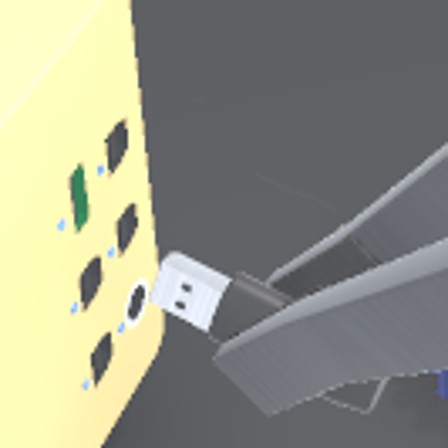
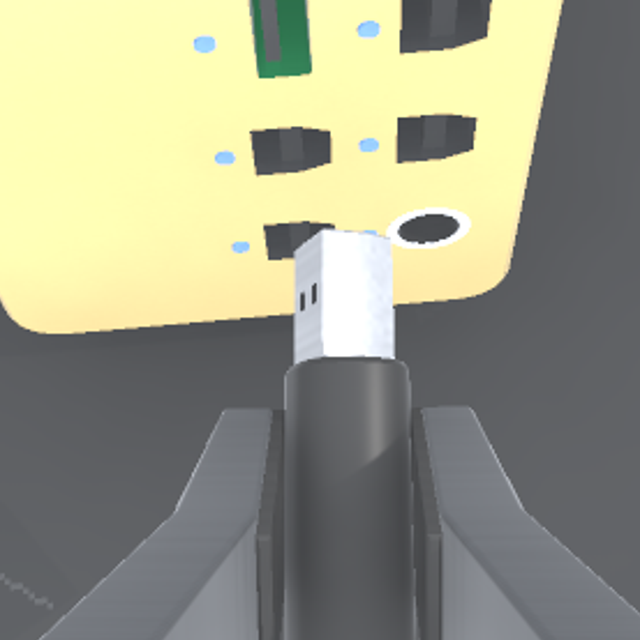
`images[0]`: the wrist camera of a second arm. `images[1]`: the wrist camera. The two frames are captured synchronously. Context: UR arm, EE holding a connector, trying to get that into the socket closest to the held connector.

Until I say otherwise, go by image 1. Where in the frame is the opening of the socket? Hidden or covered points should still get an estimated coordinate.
(91, 281)
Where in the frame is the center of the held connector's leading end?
(163, 273)
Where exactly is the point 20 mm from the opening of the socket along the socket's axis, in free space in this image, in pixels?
(197, 309)
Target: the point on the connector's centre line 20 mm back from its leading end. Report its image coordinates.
(265, 325)
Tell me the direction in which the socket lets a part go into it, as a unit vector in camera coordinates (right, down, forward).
[-0.94, -0.21, 0.28]
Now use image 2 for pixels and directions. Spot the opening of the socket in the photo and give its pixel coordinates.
(292, 150)
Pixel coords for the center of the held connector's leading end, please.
(344, 241)
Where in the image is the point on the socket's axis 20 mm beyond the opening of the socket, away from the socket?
(308, 332)
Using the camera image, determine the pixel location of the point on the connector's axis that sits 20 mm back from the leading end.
(347, 454)
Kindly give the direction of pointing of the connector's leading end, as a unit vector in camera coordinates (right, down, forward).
[-0.01, -0.96, 0.27]
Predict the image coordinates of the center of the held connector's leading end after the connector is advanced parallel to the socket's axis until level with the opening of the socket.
(333, 136)
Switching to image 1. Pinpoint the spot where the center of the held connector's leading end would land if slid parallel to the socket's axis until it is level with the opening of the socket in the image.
(100, 256)
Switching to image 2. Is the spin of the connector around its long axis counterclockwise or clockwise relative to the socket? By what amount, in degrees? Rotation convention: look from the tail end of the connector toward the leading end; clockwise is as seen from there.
20° clockwise
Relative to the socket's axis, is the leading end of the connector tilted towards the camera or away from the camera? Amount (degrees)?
13° towards
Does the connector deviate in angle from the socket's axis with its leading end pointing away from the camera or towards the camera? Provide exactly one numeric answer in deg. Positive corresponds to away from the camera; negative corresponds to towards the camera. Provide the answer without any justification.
-13
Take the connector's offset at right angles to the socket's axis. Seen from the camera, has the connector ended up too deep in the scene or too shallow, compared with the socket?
Too shallow
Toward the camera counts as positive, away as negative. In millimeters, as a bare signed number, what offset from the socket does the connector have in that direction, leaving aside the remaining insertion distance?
1.9
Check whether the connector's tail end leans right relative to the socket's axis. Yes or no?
No
